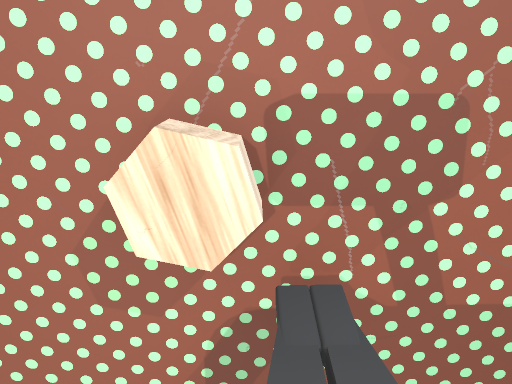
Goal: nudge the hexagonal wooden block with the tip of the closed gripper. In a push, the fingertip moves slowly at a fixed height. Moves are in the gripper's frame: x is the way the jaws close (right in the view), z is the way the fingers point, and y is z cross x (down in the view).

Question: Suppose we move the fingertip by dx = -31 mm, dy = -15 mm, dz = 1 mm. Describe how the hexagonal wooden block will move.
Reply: It slides, and turns clockwise by about 25° (seen from above).

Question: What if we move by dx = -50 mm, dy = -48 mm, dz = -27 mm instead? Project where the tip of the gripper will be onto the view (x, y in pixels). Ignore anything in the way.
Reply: (45, 183)

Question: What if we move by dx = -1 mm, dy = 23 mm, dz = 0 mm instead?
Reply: (301, 348)
